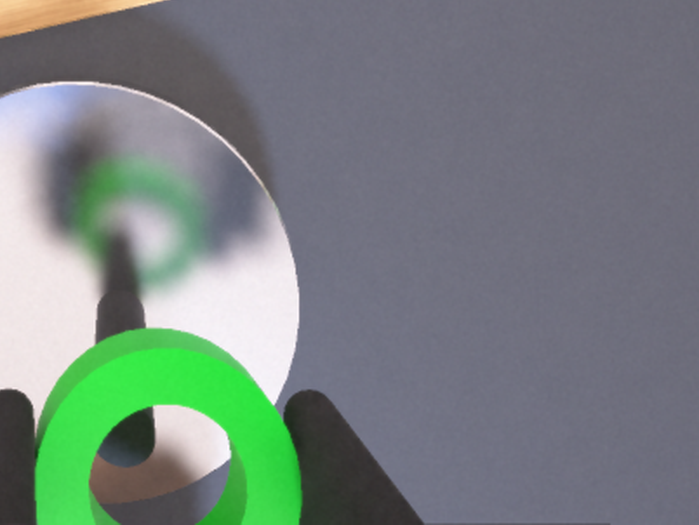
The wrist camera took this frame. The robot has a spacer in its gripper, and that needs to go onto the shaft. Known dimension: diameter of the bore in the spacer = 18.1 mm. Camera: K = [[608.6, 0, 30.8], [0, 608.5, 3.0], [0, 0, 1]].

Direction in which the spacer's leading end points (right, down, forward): [-0.01, 0.10, 0.99]
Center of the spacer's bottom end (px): [157, 456]
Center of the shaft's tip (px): [122, 434]
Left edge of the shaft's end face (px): [89, 432]
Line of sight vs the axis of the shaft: 36 degrees
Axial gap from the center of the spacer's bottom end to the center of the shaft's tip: 0.0043 m
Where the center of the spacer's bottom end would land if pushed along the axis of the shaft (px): [154, 431]

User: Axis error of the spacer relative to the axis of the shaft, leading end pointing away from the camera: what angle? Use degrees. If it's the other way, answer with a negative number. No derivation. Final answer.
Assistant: +6

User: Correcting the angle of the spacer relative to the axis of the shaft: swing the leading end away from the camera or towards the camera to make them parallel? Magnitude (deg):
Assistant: 6 degrees towards

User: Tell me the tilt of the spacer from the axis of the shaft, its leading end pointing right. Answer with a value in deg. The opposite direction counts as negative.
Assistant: -9

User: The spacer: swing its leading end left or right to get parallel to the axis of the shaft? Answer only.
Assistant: Right
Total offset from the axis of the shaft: 0.0043 m
